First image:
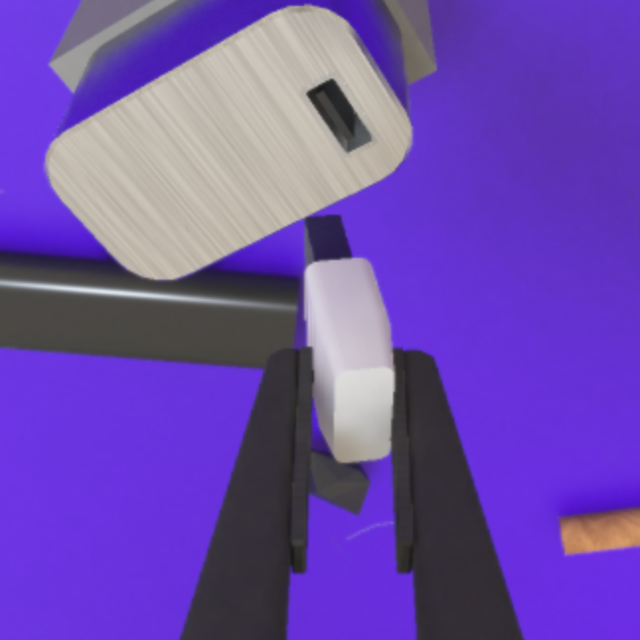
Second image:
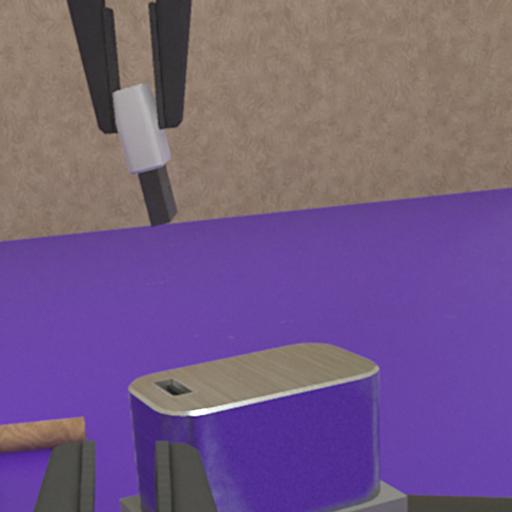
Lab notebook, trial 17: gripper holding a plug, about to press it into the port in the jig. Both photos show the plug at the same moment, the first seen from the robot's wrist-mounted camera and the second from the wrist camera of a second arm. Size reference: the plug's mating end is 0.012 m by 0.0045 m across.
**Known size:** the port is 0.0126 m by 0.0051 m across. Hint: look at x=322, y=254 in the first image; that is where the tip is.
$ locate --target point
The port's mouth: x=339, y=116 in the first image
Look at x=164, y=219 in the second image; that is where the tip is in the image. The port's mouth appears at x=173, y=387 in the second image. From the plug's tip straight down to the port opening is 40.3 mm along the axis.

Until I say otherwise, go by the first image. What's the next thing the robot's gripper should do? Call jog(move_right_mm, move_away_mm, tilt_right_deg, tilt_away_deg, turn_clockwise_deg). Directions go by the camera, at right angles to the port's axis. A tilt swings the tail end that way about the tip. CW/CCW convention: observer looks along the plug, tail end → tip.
jog(1.9, 2.8, -10, 2, -31)

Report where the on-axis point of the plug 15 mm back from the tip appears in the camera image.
x=341, y=330

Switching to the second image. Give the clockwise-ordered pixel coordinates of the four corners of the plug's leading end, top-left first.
x=159, y=217, x=178, y=212, x=171, y=222, x=151, y=227

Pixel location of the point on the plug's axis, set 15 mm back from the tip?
x=147, y=152

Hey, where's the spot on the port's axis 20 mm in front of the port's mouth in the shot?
x=166, y=305

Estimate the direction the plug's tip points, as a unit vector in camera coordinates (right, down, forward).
[0.26, 0.91, 0.31]

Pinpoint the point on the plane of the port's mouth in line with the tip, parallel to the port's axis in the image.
x=179, y=391

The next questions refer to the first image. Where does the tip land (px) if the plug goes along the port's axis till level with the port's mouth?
x=328, y=100
